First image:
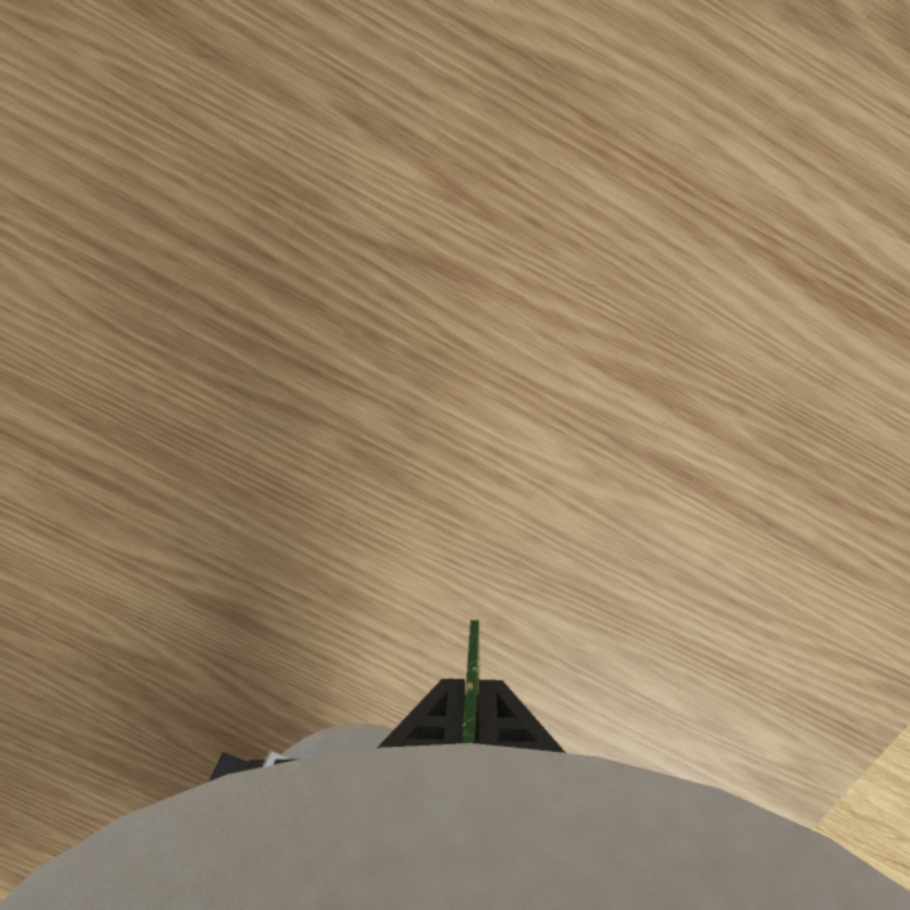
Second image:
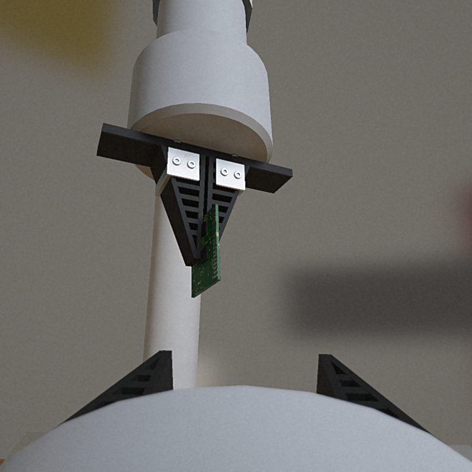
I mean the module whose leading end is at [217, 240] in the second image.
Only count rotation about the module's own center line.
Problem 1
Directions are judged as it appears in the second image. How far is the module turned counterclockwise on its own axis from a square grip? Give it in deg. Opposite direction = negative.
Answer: 1
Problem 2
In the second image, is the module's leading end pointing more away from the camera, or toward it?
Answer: Toward
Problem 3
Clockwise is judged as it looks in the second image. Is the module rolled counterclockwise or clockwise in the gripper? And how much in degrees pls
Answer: 1° counterclockwise
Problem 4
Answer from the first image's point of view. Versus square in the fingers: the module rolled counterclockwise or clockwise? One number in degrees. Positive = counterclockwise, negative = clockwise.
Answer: -1
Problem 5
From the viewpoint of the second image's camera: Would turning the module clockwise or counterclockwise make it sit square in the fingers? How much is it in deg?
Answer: 1° clockwise
